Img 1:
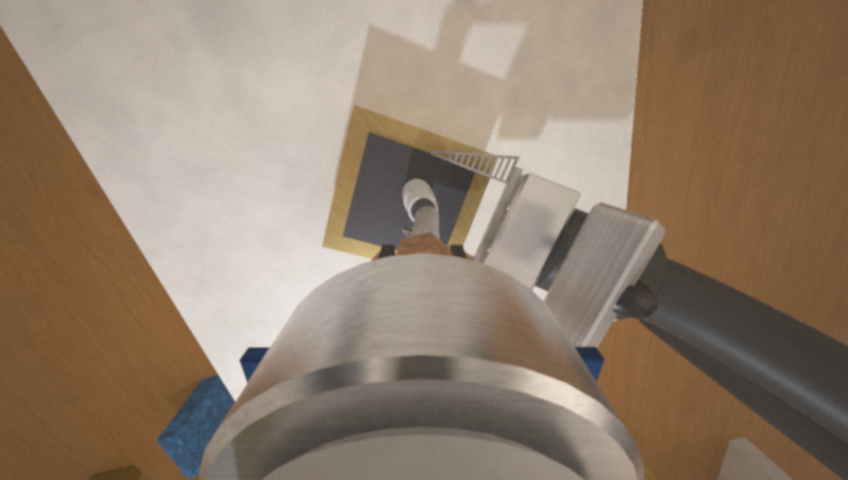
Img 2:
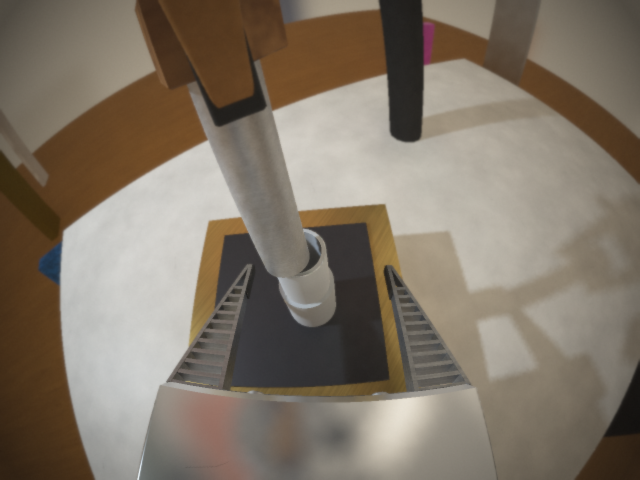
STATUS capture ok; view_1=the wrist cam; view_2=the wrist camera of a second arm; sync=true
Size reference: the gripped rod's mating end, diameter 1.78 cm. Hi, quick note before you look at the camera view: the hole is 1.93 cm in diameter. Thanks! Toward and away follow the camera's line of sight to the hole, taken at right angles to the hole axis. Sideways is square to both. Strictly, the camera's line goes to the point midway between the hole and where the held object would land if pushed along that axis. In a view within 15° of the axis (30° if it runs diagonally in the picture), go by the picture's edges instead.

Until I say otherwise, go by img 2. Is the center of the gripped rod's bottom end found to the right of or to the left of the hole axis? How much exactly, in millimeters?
Left, 5 mm
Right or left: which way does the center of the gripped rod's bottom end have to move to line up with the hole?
Right
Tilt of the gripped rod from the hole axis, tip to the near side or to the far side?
Near side
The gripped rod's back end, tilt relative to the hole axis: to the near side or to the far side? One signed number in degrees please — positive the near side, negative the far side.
-8
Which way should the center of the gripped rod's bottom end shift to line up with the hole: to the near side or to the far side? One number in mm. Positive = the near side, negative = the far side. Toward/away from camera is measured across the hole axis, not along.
-3
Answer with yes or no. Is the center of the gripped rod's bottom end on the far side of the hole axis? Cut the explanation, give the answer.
No
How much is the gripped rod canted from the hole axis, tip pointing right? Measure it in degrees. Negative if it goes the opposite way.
1
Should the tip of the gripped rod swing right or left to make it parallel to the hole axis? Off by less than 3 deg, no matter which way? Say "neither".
neither
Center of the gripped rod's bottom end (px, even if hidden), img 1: [427, 216]
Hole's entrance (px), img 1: [423, 210]
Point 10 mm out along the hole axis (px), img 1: [424, 214]
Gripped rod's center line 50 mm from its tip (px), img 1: [424, 241]
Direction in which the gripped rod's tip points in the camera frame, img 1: [0.04, -0.37, 0.93]
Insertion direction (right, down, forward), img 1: [-0.11, -0.36, 0.93]
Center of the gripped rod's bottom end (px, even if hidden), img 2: [287, 259]
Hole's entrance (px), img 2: [297, 251]
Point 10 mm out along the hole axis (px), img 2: [293, 237]
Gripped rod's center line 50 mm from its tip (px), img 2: [246, 145]
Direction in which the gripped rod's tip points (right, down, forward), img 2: [0.14, 0.65, 0.75]
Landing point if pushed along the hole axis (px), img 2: [287, 261]
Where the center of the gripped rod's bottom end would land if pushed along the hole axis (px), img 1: [426, 216]
